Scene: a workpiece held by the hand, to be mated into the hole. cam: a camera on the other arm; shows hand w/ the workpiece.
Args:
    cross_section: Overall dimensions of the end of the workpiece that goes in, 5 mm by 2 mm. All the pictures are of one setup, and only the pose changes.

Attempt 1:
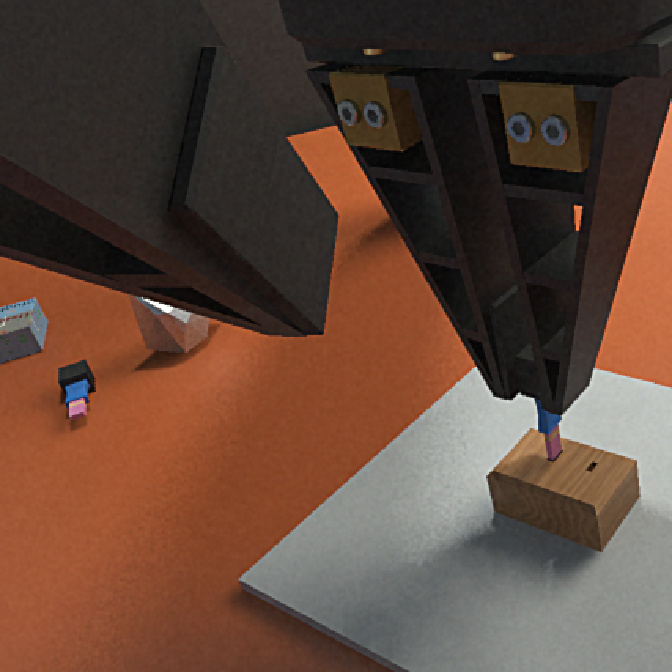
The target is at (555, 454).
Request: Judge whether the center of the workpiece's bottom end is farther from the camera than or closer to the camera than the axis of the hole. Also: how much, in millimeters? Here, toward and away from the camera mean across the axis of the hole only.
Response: 0.0 mm
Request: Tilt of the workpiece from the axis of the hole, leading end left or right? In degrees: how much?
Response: 0.2° left
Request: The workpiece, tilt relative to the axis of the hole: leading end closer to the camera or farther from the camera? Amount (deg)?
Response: 0.0°

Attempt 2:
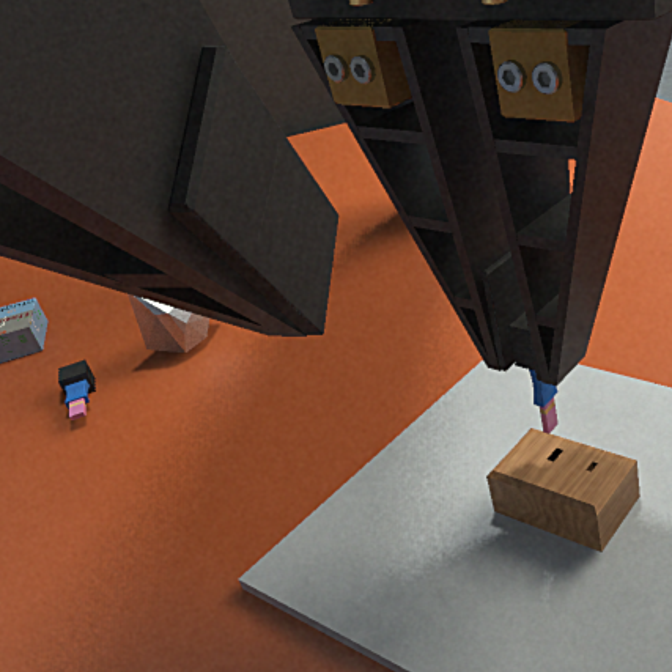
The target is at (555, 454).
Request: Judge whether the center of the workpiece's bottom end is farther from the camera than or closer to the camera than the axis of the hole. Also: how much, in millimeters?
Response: 0.0 mm
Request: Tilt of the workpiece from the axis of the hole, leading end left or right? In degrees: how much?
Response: 0.0°
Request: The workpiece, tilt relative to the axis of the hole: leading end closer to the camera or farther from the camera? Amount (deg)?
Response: 0.0°

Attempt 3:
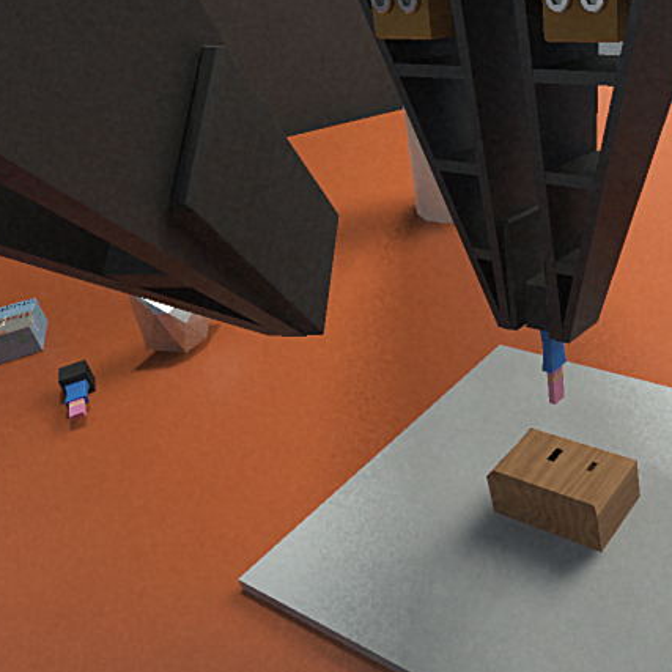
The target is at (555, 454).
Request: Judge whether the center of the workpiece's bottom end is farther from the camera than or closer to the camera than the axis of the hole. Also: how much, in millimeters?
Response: 0.6 mm farther
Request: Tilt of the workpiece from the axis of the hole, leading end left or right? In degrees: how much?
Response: 4.0° left
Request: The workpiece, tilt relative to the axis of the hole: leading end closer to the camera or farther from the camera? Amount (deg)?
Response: 5.6° closer

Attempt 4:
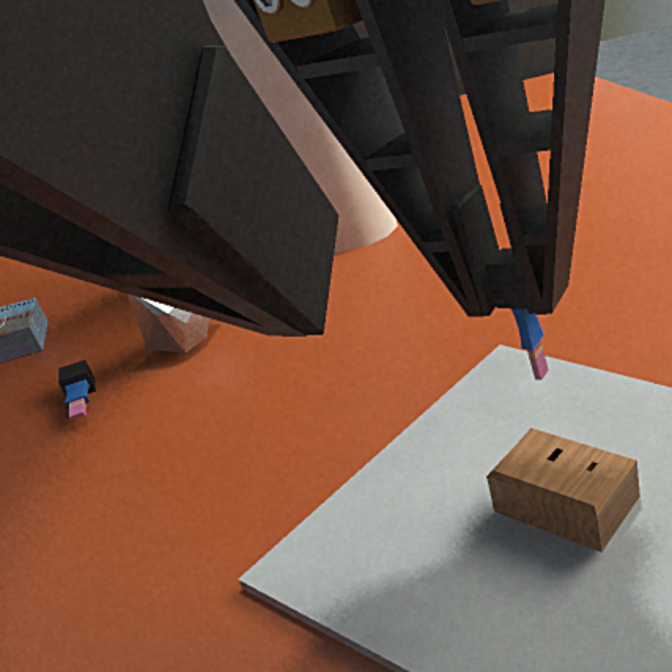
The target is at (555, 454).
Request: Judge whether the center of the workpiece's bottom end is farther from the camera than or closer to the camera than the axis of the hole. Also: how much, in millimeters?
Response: 0.1 mm farther
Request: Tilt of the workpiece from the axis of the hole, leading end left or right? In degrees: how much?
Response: 5.0° right
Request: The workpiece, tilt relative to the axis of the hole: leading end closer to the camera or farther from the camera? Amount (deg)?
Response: 3.0° closer

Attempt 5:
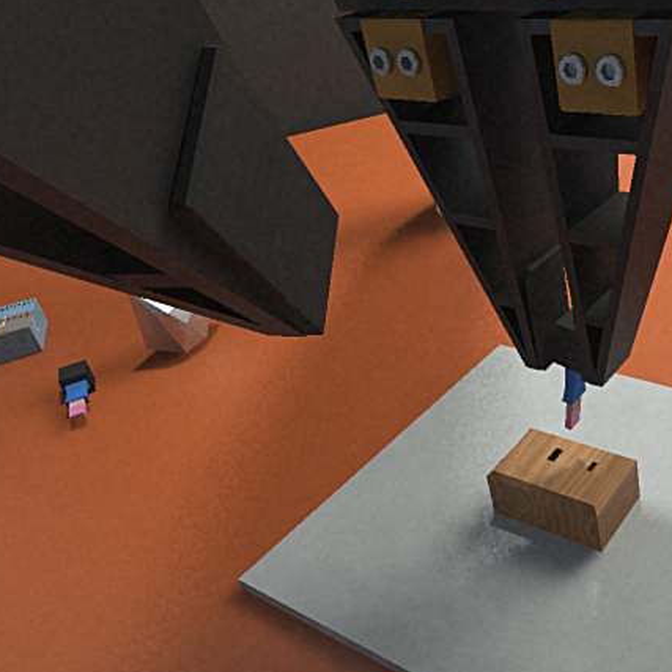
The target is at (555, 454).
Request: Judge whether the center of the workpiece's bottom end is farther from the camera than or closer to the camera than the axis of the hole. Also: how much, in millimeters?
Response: 1.4 mm closer
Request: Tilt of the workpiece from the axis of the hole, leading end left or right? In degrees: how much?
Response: 8.7° left
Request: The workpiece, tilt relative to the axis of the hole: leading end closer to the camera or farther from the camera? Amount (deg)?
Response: 5.4° farther

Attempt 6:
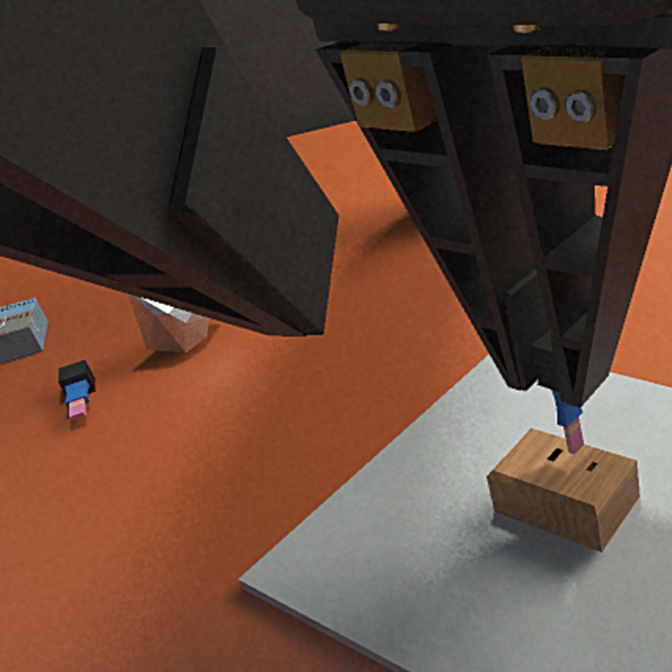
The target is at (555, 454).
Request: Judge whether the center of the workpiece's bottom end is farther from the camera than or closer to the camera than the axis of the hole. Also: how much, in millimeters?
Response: 5.1 mm closer
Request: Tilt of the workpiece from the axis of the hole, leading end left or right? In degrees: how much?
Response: 2.5° right
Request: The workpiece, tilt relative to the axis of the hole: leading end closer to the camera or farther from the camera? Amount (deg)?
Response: 1.8° closer

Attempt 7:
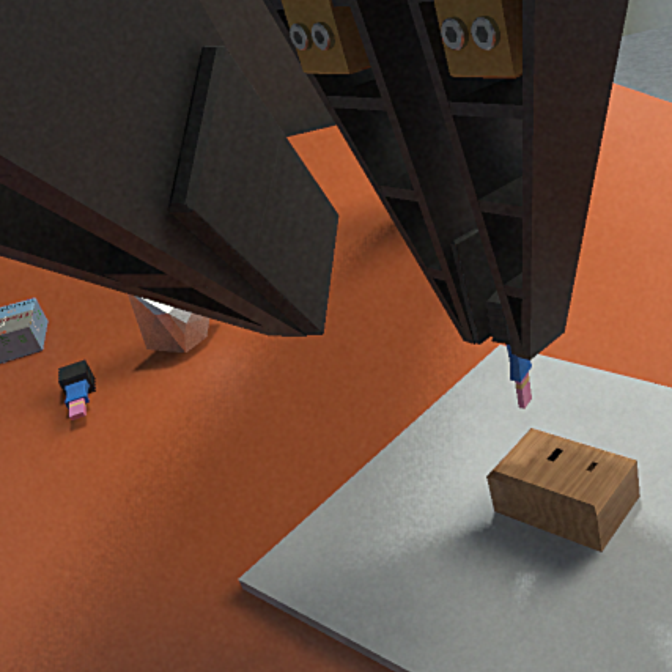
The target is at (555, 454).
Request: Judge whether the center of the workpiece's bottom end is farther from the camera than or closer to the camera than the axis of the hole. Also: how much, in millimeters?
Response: 4.5 mm farther
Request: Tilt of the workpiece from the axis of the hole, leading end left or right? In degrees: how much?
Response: 1.9° left
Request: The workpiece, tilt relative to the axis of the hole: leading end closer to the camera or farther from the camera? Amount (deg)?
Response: 2.2° farther
